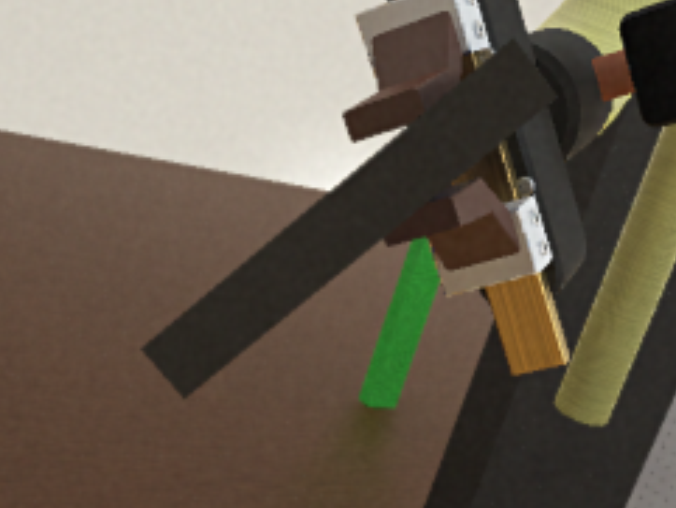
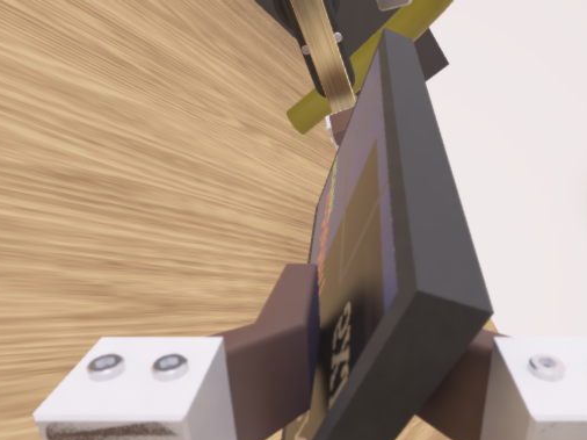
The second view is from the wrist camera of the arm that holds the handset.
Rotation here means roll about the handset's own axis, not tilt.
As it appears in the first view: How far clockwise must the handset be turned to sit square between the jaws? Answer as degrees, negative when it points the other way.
21
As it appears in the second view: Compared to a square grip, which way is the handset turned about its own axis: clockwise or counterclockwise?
Clockwise
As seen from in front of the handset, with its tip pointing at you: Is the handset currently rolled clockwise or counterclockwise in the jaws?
Counterclockwise
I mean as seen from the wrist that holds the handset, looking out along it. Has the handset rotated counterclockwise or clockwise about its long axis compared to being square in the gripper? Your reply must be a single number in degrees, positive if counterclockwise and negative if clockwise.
-21
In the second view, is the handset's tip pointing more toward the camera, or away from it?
Away
